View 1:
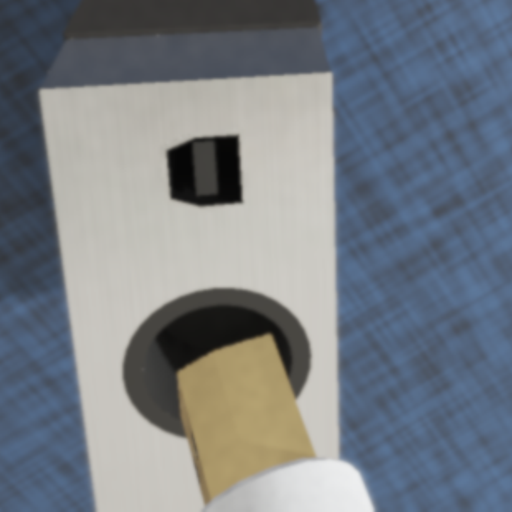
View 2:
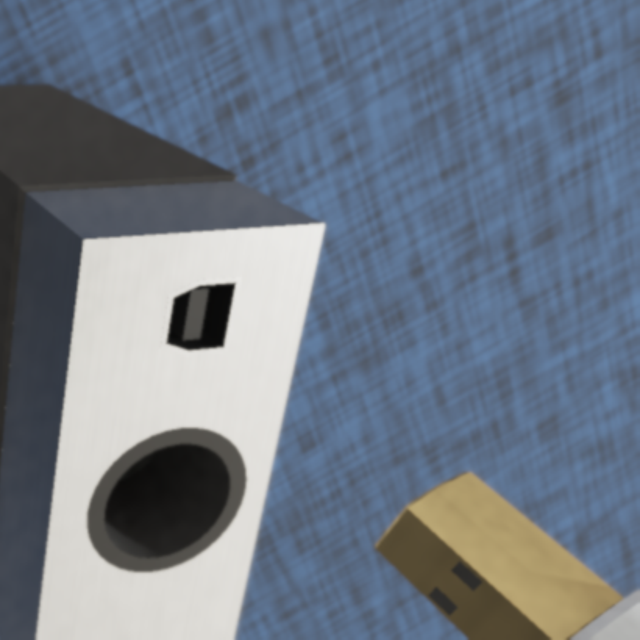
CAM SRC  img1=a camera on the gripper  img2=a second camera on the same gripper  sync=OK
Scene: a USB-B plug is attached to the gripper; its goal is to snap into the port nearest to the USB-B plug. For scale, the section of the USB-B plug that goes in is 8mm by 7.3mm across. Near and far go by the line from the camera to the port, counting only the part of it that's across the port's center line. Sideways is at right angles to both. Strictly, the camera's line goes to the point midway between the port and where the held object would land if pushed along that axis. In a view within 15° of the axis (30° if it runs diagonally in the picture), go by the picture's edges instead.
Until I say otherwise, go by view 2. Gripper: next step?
Tilt the USB-B plug's rear end 4° toward the top of the picture and 21° toward the viewer, pivoting on its tip. Move the USB-B plug 1.6 mm toward the top of the picture and 3.9 mm toward the viewer. Then slide it straight in.
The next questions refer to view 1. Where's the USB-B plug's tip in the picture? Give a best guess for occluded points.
[225, 377]
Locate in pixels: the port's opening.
[204, 171]
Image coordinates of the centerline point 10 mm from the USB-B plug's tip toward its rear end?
[261, 494]
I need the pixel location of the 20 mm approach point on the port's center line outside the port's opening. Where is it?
[198, 280]
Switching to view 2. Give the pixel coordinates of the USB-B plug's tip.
[416, 512]
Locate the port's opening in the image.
[199, 317]
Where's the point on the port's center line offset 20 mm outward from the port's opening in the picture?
[330, 420]
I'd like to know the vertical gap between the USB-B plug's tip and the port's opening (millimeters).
28.2
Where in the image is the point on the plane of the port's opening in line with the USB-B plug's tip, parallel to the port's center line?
[211, 344]
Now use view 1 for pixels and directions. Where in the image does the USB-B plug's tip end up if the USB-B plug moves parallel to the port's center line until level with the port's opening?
[227, 200]
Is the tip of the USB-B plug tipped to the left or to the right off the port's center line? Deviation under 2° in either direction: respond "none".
left
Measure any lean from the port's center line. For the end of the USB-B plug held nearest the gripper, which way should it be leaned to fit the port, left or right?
left
